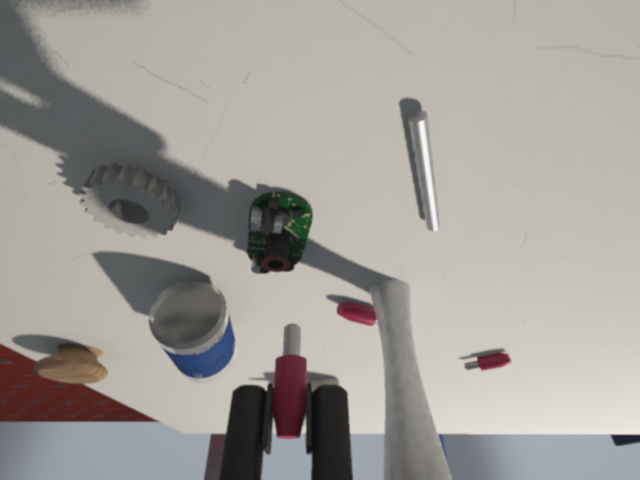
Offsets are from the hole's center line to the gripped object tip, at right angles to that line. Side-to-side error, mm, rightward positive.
7.1 mm

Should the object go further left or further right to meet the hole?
left
